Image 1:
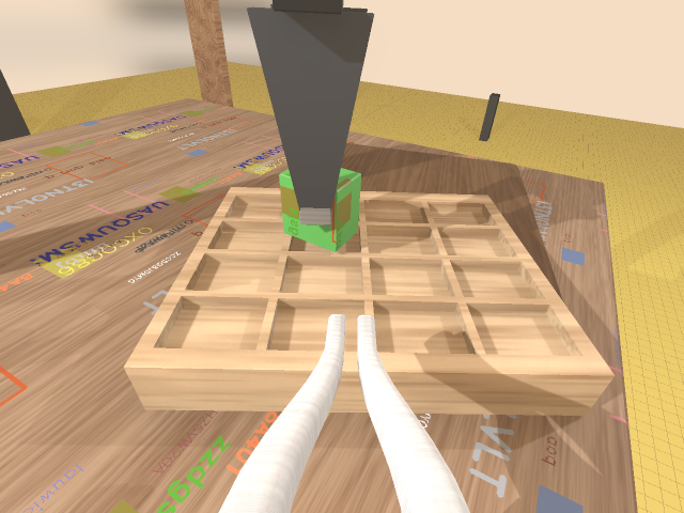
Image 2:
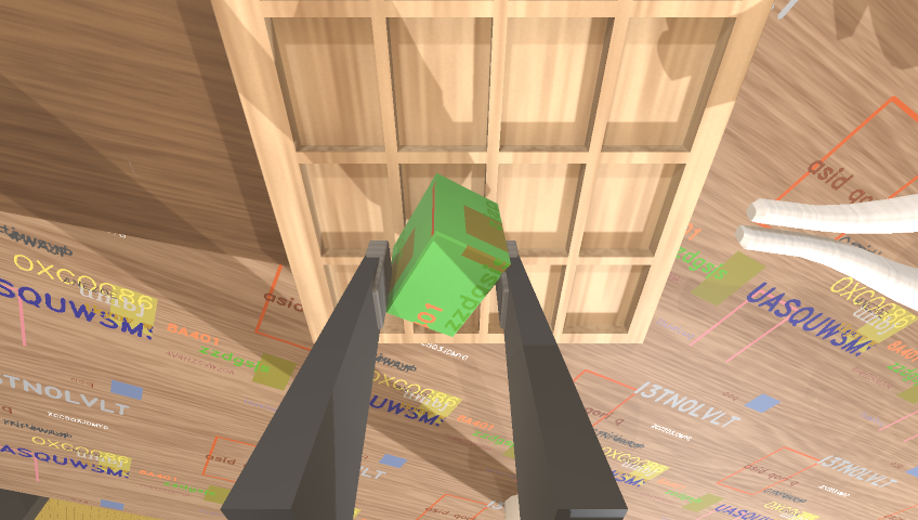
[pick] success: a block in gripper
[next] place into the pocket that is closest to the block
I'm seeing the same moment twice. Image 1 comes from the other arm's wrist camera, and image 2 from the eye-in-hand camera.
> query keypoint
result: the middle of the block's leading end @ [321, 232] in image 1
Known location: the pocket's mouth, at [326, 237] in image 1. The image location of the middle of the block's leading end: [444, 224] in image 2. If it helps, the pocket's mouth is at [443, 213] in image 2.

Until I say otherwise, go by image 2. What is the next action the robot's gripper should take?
Turn the block 30° counterclockwise, as seen from its back end. Shift the block 3.0 mm closer to the camera. Then guide it straight in.
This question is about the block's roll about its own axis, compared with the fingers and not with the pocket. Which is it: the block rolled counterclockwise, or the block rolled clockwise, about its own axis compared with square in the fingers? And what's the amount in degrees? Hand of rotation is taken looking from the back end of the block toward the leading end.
30° clockwise
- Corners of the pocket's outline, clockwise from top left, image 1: [294, 222], [359, 224], [361, 252], [288, 250]
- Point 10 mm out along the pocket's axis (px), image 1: [326, 222]
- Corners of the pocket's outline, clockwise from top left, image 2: [398, 163], [486, 163], [482, 257], [406, 257]
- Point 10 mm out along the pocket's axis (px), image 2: [443, 228]
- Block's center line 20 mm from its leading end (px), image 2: [444, 256]
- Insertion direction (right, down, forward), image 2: [0.00, -0.61, 0.79]
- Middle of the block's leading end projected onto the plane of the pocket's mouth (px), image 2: [444, 220]
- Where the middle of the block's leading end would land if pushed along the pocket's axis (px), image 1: [321, 237]
